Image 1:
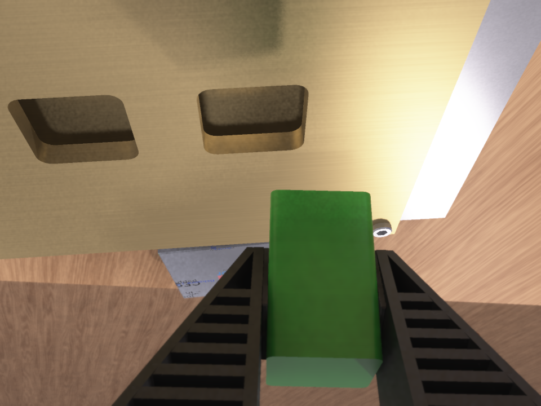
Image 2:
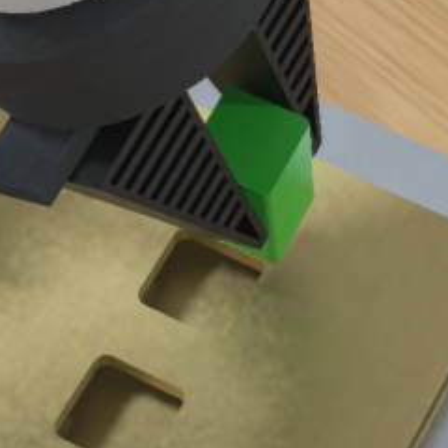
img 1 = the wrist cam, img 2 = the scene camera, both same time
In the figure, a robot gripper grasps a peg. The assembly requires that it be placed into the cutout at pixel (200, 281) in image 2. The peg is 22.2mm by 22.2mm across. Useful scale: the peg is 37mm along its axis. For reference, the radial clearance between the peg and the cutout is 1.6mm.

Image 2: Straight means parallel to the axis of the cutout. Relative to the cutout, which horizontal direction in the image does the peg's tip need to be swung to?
Left

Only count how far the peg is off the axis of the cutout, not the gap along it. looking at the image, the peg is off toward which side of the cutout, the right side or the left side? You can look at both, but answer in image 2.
the right side

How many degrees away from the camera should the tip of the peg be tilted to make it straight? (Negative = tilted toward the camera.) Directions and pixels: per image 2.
-4°

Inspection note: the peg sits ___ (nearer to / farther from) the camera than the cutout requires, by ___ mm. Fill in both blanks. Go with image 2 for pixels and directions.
Farther from, 7.6 mm

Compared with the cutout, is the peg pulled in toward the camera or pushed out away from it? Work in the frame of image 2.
Pushed out

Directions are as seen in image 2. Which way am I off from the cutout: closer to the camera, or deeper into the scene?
Deeper into the scene.
